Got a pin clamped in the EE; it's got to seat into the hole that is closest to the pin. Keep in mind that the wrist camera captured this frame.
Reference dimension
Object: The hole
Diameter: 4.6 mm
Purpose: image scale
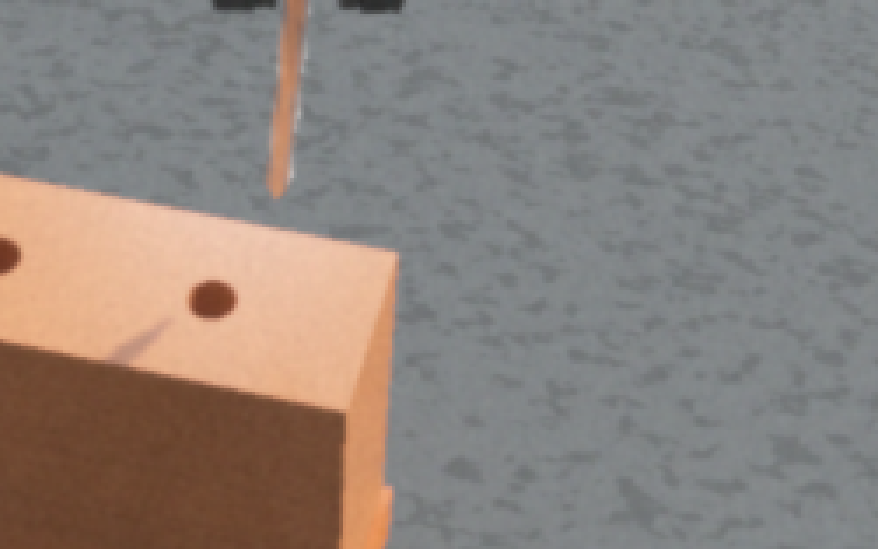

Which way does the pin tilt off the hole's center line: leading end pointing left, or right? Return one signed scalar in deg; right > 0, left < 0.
-3

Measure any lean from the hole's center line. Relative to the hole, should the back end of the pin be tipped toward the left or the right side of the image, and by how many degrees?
Toward the left side, 3 degrees

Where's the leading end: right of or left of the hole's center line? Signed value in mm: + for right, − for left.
6.1

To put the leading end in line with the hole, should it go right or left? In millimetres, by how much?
left, 6.1 mm
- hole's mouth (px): (212, 300)
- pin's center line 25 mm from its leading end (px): (294, 35)
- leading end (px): (276, 197)

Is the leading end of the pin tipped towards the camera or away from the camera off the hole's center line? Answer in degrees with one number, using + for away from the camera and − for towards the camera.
19

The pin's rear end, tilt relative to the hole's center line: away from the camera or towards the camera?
towards

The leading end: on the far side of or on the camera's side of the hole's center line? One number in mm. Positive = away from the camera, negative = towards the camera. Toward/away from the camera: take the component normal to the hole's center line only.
3.8

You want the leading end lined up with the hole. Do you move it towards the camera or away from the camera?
towards
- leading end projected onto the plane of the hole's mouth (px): (277, 264)
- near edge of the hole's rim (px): (212, 320)
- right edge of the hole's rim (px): (237, 298)
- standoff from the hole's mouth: 7.8 mm
